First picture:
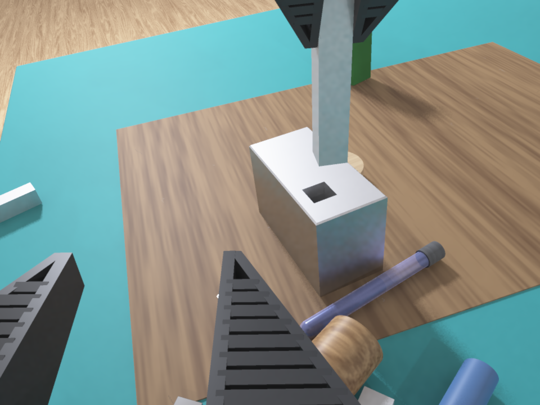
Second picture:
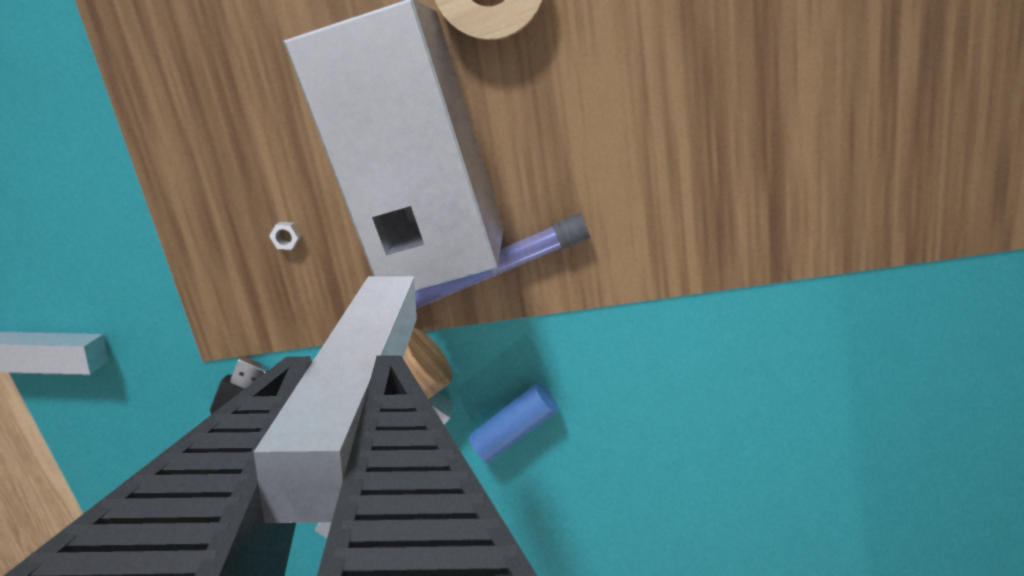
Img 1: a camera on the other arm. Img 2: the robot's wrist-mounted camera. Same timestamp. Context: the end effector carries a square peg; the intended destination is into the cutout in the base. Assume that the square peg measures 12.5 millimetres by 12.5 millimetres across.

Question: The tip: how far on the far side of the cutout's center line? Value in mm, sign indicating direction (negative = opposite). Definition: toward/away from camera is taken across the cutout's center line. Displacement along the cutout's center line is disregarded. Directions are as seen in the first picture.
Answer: -11.0
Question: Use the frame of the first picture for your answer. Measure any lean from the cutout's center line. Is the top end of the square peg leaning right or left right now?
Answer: Right
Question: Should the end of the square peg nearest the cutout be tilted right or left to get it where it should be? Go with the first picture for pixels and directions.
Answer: right
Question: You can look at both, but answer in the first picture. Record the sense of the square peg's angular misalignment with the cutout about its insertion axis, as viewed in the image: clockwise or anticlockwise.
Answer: clockwise
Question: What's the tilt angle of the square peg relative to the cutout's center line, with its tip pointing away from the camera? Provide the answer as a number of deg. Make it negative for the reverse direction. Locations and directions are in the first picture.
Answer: -1
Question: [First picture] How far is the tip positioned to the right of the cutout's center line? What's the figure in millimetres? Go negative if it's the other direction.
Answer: 5.4
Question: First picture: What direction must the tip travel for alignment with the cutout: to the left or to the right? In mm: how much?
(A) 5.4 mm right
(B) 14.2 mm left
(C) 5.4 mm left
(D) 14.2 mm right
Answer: C
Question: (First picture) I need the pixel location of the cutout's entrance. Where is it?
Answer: (319, 192)
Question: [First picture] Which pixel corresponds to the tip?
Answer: (329, 157)
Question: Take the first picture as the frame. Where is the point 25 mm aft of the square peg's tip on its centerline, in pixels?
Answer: (330, 104)
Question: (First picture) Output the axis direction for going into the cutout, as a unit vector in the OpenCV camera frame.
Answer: [0.10, 0.78, 0.62]
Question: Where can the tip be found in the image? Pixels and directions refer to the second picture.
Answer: (392, 298)
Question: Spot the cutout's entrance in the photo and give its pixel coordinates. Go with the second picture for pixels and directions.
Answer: (398, 231)
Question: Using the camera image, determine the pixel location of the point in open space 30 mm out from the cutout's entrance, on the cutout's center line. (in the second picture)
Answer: (376, 259)
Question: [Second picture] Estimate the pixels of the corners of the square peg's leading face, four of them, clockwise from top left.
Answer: (368, 276), (414, 276), (416, 319), (371, 319)
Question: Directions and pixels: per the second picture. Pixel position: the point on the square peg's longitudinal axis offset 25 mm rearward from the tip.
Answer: (375, 333)
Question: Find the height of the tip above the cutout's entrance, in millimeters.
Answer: 27.6
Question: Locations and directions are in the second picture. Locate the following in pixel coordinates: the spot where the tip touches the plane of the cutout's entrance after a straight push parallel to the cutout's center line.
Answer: (410, 267)
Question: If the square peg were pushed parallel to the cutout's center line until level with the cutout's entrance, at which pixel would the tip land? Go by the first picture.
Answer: (331, 205)
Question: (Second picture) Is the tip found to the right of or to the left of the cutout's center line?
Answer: right
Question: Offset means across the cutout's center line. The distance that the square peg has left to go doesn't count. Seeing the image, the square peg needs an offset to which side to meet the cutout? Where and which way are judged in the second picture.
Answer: The left
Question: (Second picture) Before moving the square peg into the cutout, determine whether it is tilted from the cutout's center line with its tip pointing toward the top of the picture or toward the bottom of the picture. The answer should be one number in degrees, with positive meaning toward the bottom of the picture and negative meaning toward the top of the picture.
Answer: 1
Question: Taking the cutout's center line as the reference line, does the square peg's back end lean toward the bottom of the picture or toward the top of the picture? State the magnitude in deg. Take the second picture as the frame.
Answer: 1° up
